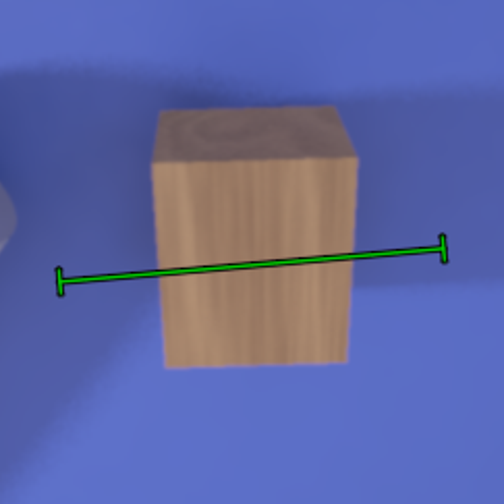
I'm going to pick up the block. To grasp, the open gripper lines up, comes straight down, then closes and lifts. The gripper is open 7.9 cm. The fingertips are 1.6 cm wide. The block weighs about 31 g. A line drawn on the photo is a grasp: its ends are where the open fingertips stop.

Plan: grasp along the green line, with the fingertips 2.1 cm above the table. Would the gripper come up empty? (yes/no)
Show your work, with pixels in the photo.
Open fingertips: (59, 281) and (443, 248)
Way in: clear.
The fingers overlap it by 1.1 cm from their tips.
Width at the pads: 3.7 cm
Once gripped, the pads press on it head-on.
Weight: about 31 g
Center of mass: (251, 234), 0.5 cm horizontally from the middle of where it's gripped
The pads can hold that.
Answer: no
